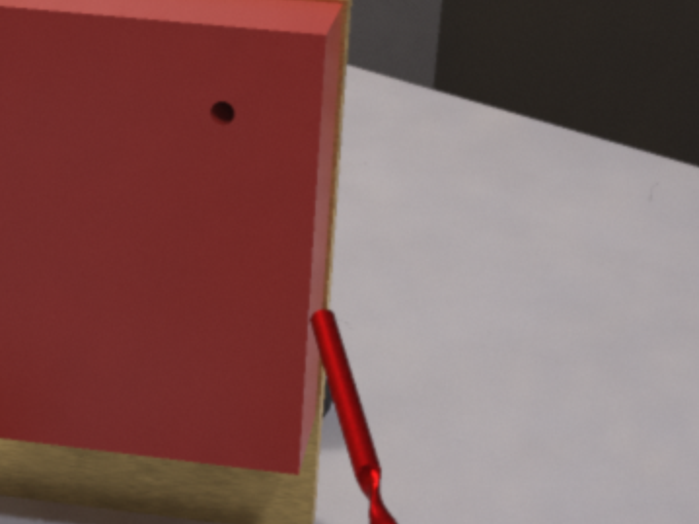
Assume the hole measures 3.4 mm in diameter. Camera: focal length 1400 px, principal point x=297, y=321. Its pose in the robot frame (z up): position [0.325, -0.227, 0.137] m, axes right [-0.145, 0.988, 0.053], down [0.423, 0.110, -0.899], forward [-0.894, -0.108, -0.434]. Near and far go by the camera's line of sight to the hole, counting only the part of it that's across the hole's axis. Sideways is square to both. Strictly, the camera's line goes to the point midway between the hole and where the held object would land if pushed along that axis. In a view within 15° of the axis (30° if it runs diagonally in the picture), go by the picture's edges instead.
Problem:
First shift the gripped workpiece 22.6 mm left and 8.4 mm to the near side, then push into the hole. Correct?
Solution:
Not yet. Swing the gripped workpiece's back end 26° left and 13° to the near side, pivoting on its leading end. Then make that move, and slide it straight in.
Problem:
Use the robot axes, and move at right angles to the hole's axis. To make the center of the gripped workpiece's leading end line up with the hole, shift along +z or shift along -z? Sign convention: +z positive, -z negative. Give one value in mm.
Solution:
15.8
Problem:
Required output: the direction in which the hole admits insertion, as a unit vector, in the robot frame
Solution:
[-1.00, 0.00, 0.00]
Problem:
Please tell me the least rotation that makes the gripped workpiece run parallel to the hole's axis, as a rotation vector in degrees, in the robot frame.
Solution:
[0, -21, -21]
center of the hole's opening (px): x=222, y=113
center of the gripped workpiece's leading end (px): x=321, y=316
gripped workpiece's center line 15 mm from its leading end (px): x=349, y=408
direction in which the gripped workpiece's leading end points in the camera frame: [-0.20, -0.72, 0.67]
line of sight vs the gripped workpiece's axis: 48°
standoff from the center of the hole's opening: 27.2 mm
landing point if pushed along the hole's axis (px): x=347, y=234
